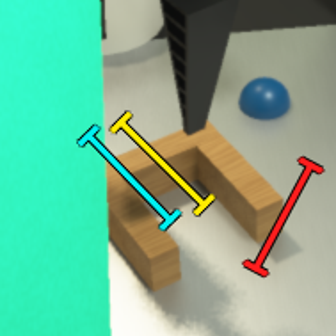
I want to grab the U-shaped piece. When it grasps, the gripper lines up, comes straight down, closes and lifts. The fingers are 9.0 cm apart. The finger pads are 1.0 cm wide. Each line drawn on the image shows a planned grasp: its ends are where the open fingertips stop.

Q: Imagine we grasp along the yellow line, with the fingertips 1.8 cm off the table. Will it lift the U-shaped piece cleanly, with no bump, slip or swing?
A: Yes.
